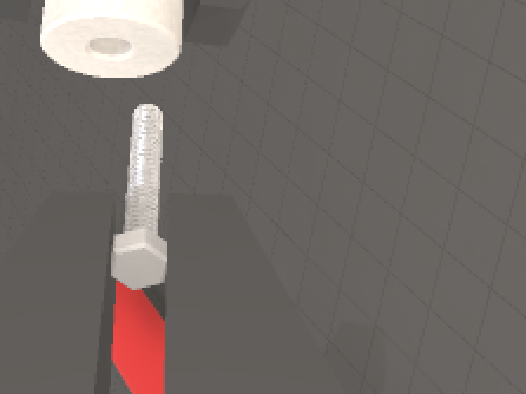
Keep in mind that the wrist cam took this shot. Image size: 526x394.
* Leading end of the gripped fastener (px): (148, 114)
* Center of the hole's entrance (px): (110, 49)
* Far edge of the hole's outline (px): (109, 58)
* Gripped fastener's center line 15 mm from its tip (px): (141, 218)
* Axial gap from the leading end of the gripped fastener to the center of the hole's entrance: 7 mm
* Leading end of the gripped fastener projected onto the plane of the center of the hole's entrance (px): (151, 52)

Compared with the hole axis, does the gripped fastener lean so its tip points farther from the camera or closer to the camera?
Farther

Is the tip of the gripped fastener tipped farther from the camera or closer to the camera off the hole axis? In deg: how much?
30° farther

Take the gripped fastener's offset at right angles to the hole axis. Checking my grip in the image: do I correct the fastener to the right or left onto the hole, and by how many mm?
Left, 4 mm

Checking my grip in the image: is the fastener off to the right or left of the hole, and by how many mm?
Right, 4 mm
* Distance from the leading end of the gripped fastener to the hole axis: 4 mm
